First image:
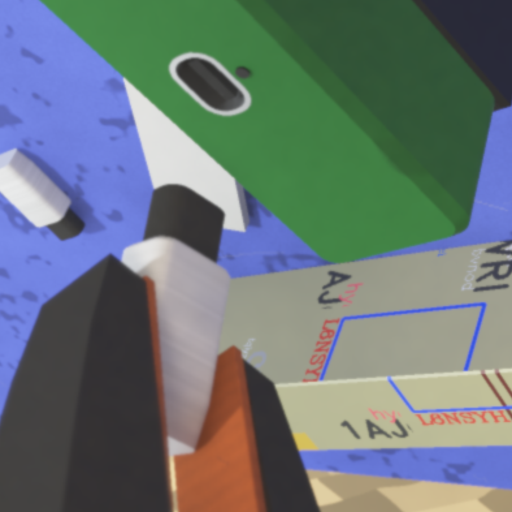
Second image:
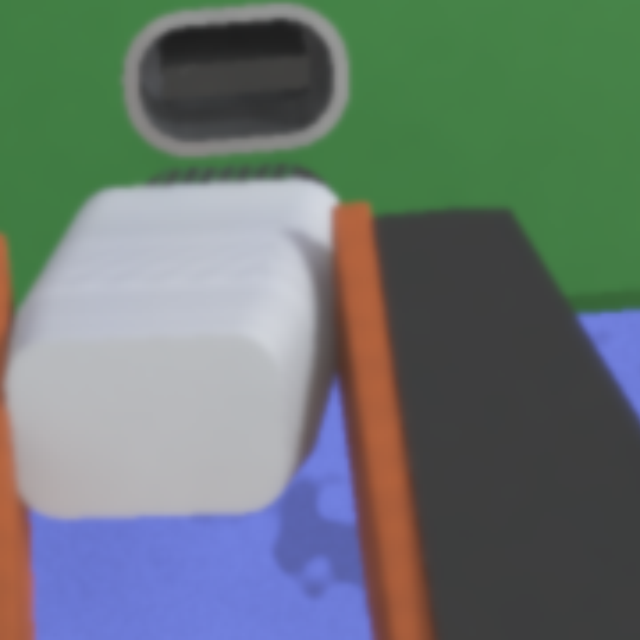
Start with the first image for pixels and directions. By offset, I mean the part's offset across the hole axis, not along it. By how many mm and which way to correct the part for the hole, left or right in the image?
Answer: 2.6 mm left

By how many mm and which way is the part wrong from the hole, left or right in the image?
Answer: 2.6 mm right

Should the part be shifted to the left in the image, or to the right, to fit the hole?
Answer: It should be shifted to the left.

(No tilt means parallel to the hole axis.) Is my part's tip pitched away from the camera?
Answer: No.

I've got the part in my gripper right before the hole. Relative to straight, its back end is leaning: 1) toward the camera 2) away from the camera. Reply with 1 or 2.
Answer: 2

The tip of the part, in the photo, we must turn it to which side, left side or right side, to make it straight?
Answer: right

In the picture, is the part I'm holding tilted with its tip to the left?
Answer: Yes

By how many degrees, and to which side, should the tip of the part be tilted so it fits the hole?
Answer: 8° to the right

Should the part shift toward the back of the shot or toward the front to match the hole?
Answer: Toward the back

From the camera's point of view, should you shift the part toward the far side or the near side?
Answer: The far side
